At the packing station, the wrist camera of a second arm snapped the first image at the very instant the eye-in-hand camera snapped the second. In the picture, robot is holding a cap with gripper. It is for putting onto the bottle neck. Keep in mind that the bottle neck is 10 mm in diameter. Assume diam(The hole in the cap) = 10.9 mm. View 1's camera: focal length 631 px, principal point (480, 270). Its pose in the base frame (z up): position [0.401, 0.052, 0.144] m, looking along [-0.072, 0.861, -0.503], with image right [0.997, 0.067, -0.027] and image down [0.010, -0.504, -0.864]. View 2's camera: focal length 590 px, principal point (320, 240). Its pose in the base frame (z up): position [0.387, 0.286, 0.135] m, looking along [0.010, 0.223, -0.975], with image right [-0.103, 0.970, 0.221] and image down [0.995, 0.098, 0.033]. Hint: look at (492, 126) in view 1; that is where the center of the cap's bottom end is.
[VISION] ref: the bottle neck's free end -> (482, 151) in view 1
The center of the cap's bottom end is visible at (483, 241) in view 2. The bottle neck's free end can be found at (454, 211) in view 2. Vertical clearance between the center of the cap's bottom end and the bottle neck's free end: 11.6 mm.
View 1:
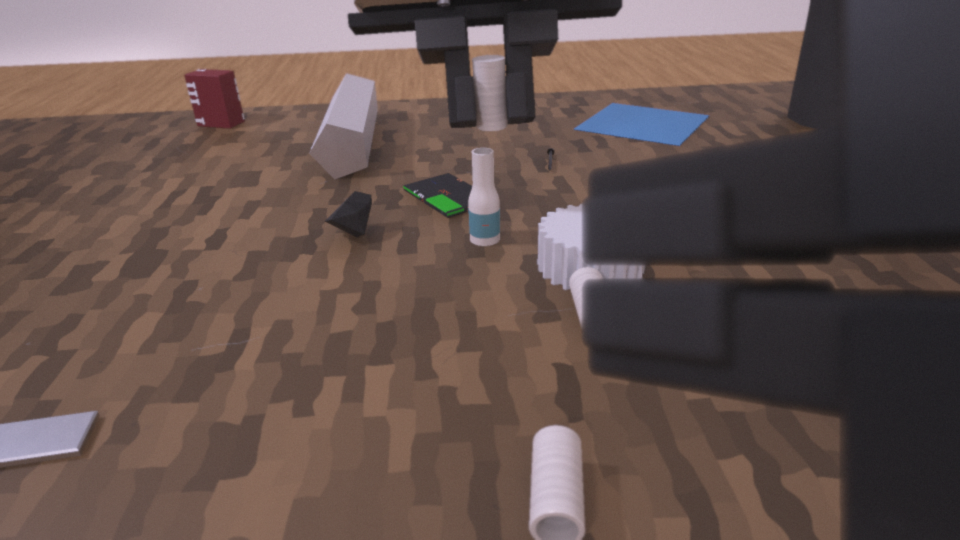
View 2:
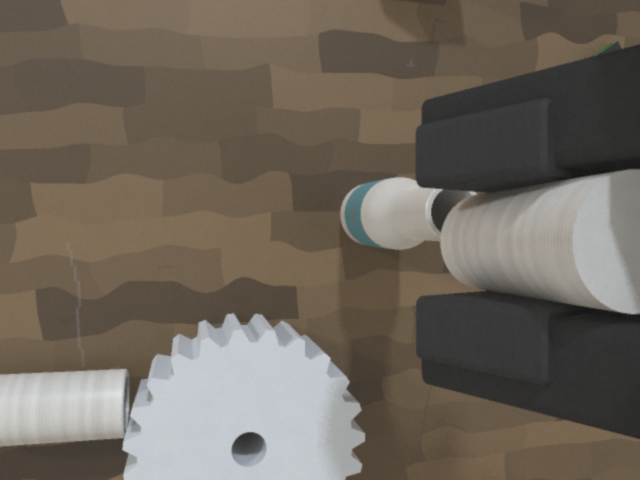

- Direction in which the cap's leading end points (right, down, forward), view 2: [-0.22, 0.00, 0.98]
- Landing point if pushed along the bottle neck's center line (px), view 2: (449, 239)
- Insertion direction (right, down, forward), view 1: [0.03, 0.86, 0.50]
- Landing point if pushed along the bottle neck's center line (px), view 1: (492, 151)
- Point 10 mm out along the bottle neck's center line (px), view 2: (484, 210)
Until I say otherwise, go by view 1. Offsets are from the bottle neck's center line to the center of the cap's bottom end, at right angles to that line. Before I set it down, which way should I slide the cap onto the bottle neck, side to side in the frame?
Left
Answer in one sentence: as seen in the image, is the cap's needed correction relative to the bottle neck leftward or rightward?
Its needed correction is leftward.
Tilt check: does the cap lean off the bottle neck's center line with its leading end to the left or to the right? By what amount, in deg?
2° right
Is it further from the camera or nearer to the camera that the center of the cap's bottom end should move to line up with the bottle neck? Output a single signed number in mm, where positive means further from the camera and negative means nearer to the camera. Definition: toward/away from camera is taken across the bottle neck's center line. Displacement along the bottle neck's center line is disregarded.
1
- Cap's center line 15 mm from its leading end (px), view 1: (490, 93)
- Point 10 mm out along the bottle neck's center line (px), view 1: (482, 129)
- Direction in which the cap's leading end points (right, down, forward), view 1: [0.06, 0.86, 0.50]
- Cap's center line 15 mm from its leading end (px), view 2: (545, 241)
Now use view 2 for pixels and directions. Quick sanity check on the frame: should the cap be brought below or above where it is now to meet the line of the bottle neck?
Above
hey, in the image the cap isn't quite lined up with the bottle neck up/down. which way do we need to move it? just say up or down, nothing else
up
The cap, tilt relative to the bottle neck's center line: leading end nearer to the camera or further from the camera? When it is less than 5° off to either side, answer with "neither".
neither
